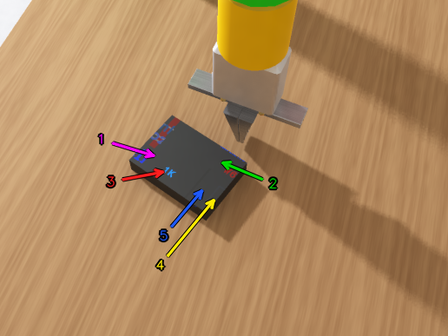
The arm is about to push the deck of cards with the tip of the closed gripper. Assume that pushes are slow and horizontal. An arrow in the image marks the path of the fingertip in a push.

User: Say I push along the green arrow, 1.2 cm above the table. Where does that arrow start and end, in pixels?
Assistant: From (262, 179) to (222, 162)

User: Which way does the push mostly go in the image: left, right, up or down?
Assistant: left

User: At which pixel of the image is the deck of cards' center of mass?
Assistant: (188, 166)

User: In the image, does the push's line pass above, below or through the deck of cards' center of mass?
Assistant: Above it

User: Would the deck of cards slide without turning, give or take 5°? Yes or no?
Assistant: No
